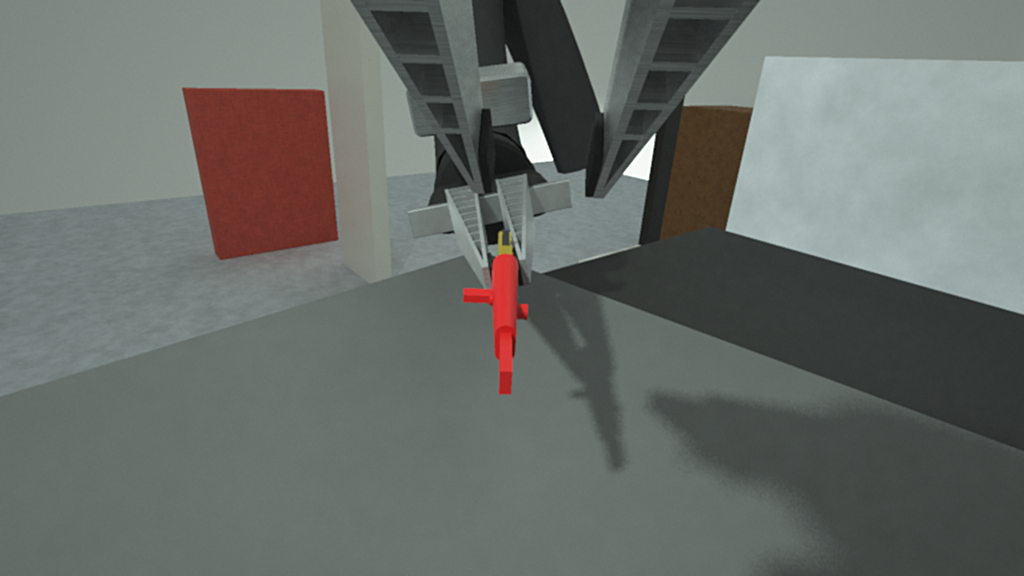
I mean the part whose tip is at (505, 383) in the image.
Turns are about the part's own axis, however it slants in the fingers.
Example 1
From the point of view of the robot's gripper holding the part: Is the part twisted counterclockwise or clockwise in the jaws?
Counterclockwise
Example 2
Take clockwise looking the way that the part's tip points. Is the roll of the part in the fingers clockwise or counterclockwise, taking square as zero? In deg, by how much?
13° counterclockwise
